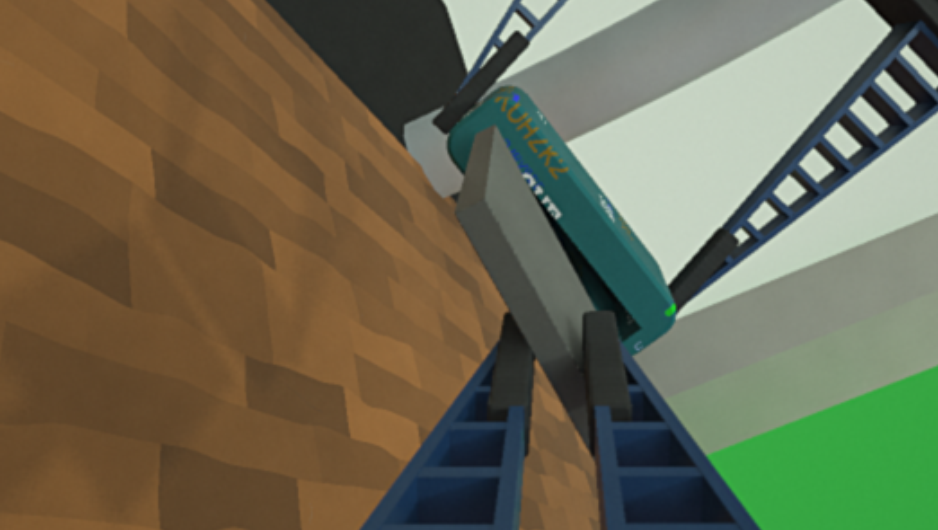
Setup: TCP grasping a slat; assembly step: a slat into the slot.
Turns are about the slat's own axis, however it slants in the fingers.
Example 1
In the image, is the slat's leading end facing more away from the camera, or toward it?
Away
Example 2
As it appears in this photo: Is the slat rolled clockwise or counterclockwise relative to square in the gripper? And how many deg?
27° counterclockwise
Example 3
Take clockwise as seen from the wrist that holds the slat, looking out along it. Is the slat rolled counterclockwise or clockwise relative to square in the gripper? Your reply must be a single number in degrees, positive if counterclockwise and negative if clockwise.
+27
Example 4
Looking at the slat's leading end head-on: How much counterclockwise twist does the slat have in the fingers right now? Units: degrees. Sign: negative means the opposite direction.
-27
